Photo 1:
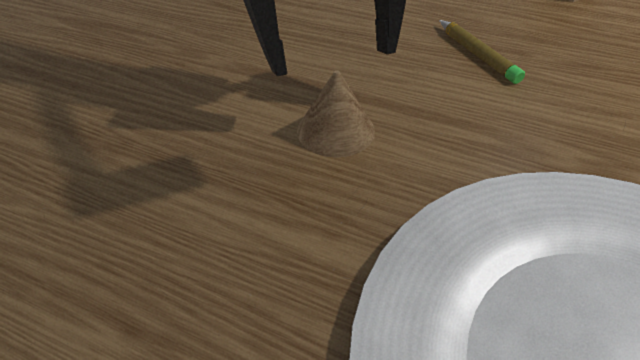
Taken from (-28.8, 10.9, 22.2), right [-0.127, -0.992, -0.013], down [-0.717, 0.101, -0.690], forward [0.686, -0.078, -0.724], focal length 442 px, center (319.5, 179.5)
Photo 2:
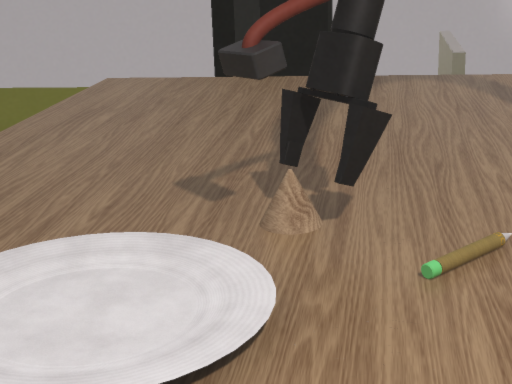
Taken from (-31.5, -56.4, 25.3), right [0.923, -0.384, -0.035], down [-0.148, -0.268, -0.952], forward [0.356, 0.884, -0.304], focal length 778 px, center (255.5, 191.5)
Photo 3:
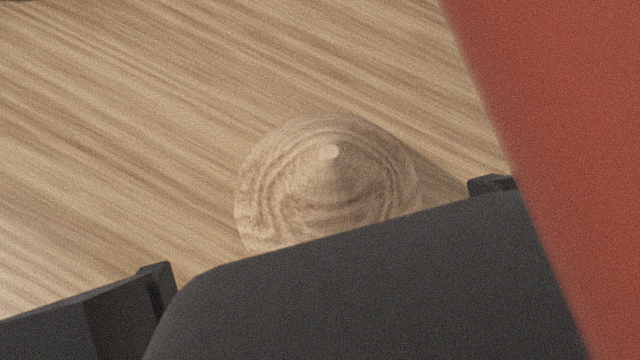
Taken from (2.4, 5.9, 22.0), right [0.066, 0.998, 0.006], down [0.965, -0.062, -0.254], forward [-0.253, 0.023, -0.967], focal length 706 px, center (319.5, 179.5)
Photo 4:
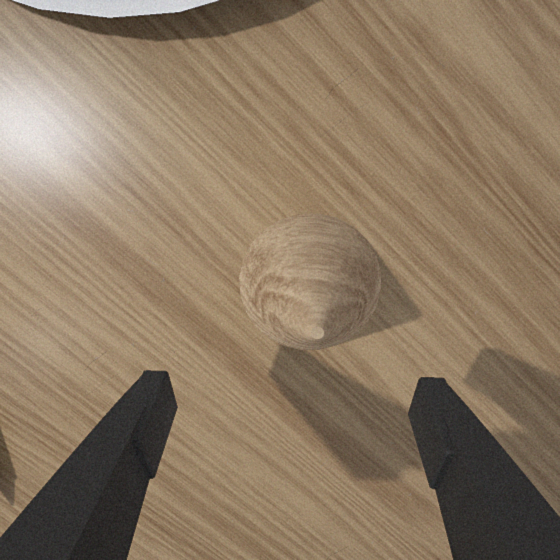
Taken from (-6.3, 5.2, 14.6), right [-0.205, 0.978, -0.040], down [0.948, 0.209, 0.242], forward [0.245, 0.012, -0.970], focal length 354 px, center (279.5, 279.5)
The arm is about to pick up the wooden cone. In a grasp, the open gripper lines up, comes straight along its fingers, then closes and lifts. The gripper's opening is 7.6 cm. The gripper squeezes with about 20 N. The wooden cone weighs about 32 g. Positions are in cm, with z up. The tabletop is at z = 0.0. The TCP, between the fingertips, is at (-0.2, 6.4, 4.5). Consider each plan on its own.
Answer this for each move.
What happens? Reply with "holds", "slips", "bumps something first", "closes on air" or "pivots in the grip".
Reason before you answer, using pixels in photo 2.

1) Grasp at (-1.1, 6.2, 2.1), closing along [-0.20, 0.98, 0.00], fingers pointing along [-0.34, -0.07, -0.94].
Open fingertips: (283, 191) and (333, 211)
Their height above the table: 2.1 cm
Way in: clear.
The fingers overlap it by 1.2 cm from their tips.
They meet a corner or a slope.
That's too steep for friction to hold.
Answer: slips

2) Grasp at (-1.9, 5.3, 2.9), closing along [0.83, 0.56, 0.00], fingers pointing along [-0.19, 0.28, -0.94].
Open fingertips: (282, 208) and (323, 186)
Their height above the table: 2.9 cm
Way in: clear.
The fingers overlap it by 0.6 cm from their tips.
They meet a corner or a slope.
That's too steep for friction to hold.
Answer: slips
